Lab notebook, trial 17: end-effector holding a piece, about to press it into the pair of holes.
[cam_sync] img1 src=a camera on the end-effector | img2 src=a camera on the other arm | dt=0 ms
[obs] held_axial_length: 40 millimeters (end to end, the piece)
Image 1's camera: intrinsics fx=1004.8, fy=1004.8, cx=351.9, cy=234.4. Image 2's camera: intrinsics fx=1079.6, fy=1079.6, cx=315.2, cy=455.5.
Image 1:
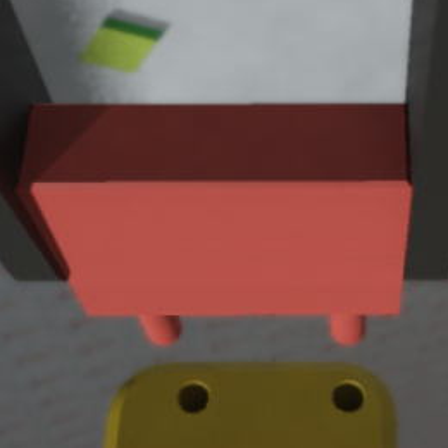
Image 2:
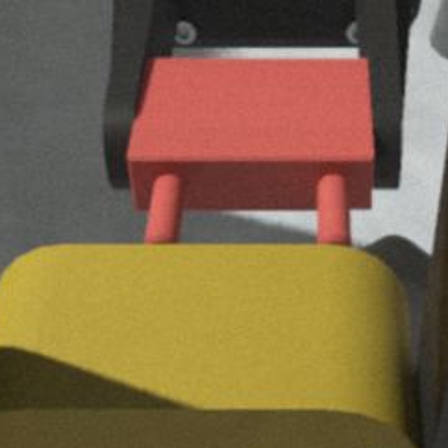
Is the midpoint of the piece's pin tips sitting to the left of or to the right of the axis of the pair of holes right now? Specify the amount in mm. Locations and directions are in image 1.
0.0 mm
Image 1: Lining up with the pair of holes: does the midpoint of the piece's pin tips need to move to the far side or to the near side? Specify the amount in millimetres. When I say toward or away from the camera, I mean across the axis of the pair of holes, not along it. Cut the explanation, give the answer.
0.0 mm
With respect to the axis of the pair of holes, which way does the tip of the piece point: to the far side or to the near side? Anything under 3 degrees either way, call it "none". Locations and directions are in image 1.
none
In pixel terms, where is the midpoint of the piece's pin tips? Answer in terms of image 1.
(257, 330)
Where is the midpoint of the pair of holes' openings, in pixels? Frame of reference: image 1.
(271, 397)
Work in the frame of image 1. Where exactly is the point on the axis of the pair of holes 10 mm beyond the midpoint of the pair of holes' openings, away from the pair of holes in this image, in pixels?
(265, 372)
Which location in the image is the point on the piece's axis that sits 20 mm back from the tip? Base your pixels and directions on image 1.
(240, 253)
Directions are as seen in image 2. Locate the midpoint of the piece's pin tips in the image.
(247, 251)
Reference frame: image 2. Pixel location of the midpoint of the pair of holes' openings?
(238, 387)
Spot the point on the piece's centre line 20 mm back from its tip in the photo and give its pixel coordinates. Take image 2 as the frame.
(253, 160)
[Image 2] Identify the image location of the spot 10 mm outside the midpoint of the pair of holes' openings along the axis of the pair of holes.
(242, 326)
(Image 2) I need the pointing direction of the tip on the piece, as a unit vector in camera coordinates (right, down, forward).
[0.00, 0.74, -0.67]
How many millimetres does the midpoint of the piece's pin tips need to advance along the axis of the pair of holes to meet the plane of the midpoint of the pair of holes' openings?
24.1 mm
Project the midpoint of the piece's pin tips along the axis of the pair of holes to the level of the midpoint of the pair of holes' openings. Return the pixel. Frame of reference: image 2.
(238, 388)
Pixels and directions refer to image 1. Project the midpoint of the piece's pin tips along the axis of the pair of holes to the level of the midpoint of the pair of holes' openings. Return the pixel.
(271, 396)
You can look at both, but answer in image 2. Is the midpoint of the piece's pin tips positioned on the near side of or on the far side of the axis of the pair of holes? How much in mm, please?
0.0 mm
